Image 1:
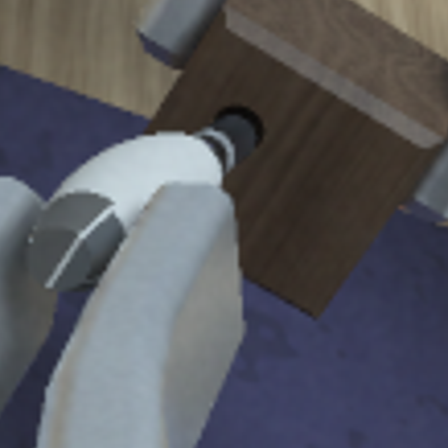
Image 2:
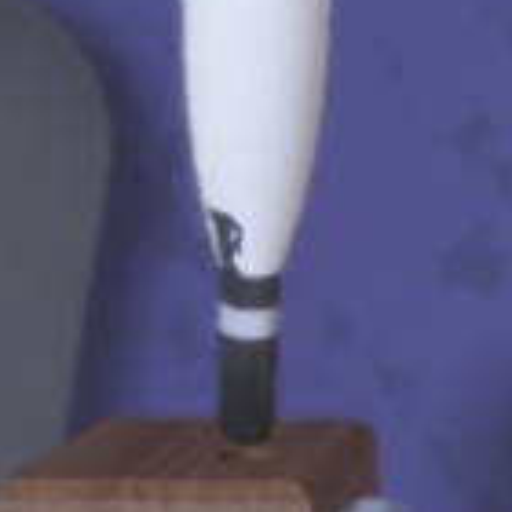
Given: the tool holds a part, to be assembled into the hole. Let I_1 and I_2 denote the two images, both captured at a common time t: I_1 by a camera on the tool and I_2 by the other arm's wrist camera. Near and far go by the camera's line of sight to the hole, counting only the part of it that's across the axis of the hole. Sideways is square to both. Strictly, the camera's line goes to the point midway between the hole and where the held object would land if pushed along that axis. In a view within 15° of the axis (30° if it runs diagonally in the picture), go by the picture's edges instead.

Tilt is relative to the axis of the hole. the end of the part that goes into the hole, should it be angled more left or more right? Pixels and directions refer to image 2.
right

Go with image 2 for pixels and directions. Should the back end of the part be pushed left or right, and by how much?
Left, 4°

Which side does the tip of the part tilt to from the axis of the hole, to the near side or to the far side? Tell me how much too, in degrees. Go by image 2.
15° to the far side

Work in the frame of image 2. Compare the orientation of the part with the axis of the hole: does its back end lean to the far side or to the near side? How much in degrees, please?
15° to the near side
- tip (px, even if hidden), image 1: (234, 137)
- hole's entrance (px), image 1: (238, 128)
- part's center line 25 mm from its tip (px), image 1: (161, 187)
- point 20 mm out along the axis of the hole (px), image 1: (184, 228)
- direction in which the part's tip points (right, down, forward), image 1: [0.01, -0.16, 0.99]
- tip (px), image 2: (245, 435)
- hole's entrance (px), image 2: (247, 454)
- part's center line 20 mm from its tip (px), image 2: (252, 195)
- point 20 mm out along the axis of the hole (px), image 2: (231, 199)
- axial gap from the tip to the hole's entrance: 1.5 mm
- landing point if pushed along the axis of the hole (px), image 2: (246, 454)
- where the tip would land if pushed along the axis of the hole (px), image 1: (238, 130)

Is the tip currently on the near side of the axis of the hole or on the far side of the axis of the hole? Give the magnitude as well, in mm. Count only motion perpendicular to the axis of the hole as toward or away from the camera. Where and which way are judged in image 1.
0.1 mm to the far side

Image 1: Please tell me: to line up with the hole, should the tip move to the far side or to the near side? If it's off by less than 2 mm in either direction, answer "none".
none
